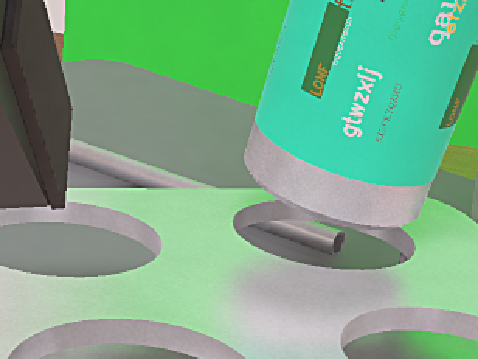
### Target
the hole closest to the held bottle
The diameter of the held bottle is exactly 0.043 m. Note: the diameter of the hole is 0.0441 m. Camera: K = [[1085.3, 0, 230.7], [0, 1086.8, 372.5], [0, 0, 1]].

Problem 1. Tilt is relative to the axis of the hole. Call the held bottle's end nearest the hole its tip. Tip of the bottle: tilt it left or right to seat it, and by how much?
Right by 9°

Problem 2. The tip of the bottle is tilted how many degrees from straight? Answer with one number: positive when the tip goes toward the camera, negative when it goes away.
-3°

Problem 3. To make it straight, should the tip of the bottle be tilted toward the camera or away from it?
The tip should be tilted 3° toward the camera.
